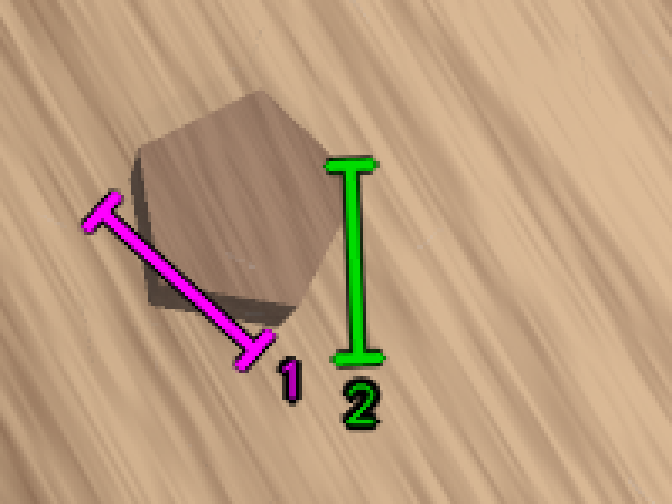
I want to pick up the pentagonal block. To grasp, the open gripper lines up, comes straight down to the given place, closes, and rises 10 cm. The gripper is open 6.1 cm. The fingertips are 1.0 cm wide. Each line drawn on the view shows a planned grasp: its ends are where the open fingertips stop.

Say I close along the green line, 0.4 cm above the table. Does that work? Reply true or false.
false
